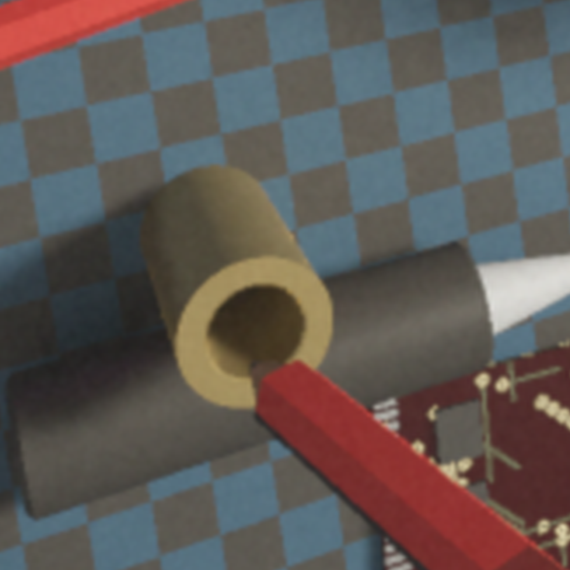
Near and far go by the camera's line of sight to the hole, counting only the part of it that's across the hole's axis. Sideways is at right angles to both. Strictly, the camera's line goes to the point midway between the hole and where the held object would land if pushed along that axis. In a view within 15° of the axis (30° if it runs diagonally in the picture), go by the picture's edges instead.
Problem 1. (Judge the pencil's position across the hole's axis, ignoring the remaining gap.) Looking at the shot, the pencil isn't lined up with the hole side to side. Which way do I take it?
Right
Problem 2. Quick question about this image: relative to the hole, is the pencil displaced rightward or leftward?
It's displaced leftward.
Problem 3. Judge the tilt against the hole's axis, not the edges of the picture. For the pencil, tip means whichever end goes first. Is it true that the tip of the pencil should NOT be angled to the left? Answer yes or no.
yes
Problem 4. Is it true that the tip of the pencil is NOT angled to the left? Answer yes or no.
no
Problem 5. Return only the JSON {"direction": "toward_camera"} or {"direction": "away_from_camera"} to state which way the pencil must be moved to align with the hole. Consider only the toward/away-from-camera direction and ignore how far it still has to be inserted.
{"direction": "away_from_camera"}
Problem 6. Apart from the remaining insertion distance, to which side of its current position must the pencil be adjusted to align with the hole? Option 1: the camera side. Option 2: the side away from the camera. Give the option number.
2
